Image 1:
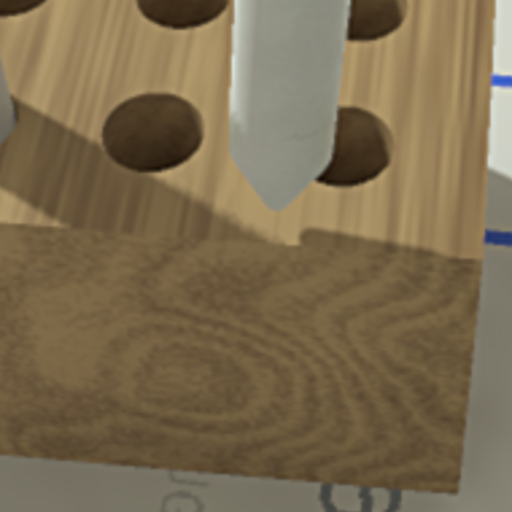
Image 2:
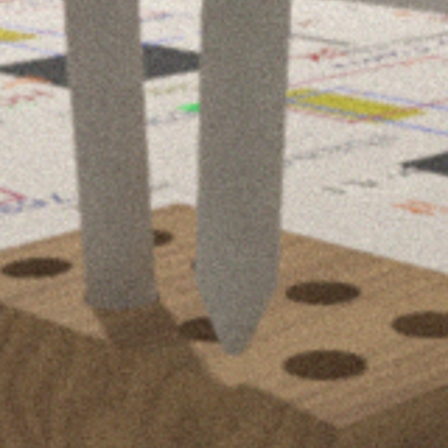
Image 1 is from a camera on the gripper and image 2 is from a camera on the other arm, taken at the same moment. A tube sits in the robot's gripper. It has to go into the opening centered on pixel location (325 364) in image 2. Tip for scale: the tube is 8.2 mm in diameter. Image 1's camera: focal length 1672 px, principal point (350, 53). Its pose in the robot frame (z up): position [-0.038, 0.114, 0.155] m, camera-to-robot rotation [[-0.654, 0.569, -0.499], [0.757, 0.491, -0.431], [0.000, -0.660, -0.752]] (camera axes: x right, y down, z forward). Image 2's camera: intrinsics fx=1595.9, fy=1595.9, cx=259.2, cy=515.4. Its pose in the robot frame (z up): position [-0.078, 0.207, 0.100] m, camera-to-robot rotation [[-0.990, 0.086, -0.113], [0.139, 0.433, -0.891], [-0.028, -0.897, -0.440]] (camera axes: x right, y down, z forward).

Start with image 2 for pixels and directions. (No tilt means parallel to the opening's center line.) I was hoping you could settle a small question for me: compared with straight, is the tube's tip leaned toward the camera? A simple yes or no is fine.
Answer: No
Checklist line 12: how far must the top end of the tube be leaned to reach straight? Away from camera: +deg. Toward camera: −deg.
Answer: 2°
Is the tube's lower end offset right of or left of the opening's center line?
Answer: Left
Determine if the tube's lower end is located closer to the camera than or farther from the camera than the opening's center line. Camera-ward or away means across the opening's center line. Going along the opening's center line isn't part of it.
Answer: Closer
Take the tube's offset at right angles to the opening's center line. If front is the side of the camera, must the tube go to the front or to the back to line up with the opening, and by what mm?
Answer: To the back, 2 mm.
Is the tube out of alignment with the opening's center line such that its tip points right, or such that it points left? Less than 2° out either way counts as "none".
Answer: Left
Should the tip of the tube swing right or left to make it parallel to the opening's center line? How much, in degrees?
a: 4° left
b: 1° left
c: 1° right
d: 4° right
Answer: d
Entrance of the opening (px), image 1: (342, 145)
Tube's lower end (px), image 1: (276, 200)
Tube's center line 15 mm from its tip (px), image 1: (285, 81)
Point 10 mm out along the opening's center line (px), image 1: (342, 70)
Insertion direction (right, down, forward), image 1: [0.00, 0.66, 0.75]
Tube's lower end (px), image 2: (234, 351)
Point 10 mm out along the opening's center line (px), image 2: (324, 270)
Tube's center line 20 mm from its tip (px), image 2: (241, 154)
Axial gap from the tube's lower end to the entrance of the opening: 3 mm
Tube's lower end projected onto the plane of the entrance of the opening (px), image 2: (235, 375)
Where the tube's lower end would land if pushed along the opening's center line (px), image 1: (277, 219)
